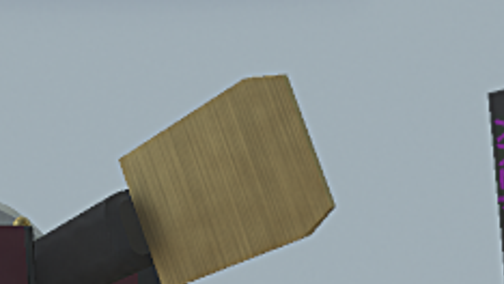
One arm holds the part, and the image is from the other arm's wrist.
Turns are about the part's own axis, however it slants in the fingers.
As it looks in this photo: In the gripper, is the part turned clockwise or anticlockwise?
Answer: Anticlockwise
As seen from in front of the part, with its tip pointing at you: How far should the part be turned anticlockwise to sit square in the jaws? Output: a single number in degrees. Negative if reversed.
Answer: -15.3
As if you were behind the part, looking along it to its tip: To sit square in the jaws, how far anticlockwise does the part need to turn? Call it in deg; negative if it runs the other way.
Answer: 15.3
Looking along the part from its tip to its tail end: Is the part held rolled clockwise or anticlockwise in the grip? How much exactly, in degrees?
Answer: 15.3° anticlockwise
